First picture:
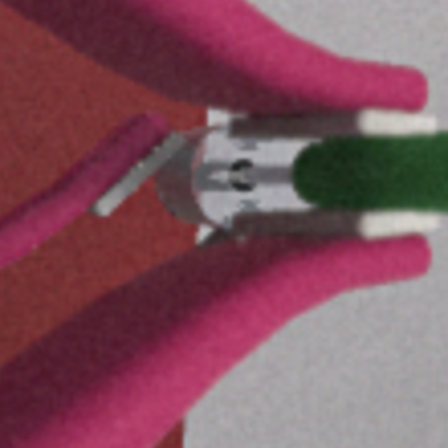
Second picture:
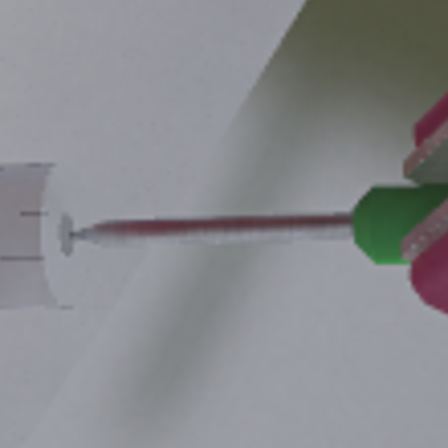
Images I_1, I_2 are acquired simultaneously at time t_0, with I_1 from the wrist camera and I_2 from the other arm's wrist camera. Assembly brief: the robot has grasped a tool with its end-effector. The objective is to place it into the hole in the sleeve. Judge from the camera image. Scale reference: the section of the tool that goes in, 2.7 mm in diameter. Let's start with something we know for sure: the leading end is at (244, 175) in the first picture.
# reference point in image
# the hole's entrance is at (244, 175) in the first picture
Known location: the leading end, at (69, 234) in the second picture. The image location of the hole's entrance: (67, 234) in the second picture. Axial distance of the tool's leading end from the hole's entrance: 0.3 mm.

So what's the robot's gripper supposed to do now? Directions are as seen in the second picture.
It's lined up and straight, so slide it straight in.
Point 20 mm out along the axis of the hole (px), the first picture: (288, 175)
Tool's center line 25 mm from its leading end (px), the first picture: (302, 174)
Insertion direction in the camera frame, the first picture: [-0.38, -0.04, 0.93]
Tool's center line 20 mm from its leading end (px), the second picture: (257, 228)
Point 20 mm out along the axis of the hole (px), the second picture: (254, 228)
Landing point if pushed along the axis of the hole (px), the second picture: (67, 234)
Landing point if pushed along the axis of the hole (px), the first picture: (244, 175)
